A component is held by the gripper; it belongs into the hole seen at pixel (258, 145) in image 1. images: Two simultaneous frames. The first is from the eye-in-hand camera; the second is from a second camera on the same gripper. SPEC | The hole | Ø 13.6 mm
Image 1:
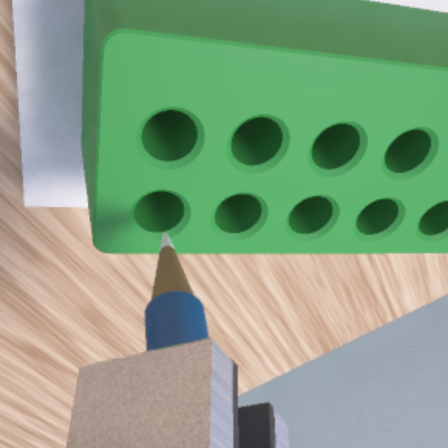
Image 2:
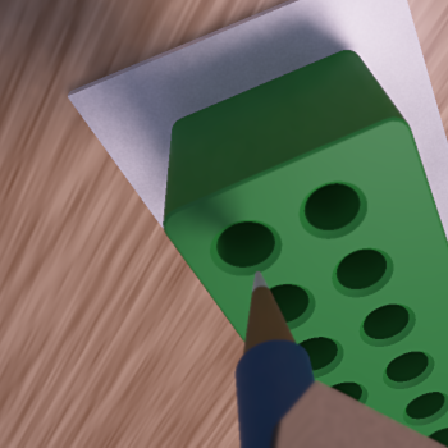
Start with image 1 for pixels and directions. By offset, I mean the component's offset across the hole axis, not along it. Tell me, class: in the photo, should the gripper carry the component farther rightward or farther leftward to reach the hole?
It should carry it farther rightward.
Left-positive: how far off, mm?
30 mm
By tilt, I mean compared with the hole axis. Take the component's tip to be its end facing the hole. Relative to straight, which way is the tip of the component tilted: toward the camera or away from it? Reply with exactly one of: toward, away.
away
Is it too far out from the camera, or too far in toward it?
Too far out from the camera, 7 mm.
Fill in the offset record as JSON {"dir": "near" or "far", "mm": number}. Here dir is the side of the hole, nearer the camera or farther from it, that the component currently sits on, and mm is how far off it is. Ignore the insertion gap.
{"dir": "far", "mm": 7}
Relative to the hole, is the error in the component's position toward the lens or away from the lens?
Away from the lens
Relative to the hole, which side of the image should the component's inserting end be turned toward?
Left
